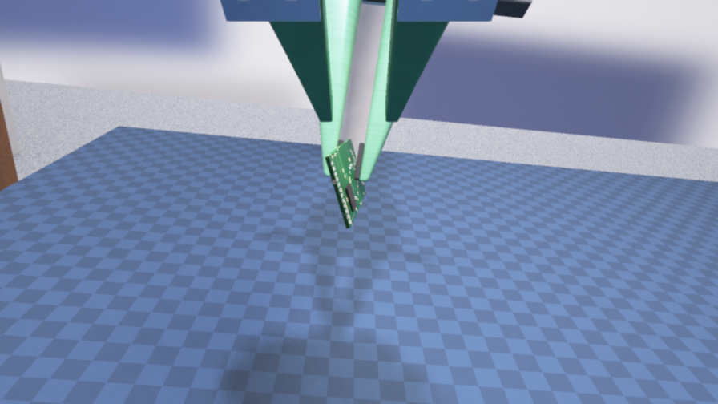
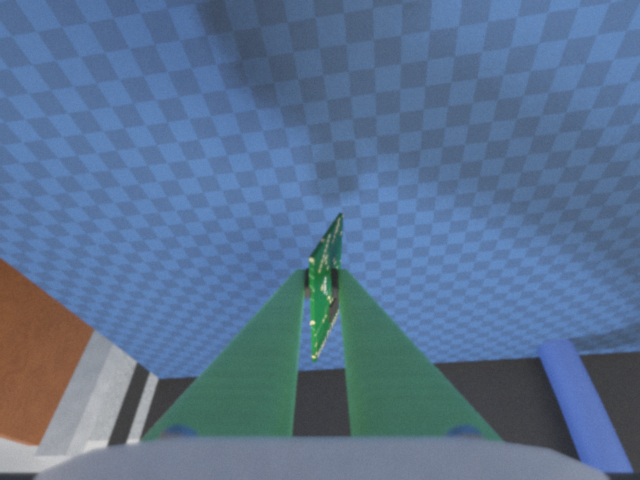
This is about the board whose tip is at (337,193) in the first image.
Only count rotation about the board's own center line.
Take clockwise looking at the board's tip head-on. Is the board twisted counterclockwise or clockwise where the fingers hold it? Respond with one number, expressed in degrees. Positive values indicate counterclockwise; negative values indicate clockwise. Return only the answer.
22.9

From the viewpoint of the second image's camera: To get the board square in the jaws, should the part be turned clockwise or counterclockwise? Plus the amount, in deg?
Counterclockwise, 22.9°

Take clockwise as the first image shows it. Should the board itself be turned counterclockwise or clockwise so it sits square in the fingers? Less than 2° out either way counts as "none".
Clockwise
